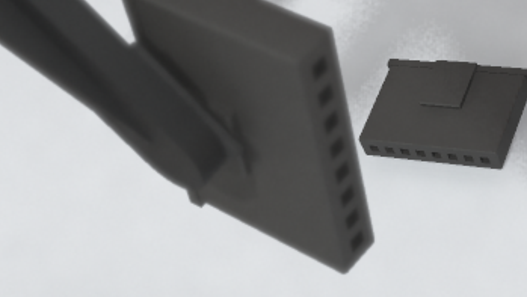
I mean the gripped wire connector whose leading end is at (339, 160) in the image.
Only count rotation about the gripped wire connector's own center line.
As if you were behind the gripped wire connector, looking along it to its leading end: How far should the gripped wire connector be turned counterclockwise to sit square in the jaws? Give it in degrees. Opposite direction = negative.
-6

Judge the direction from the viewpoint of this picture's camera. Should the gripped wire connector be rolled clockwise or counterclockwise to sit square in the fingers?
counterclockwise
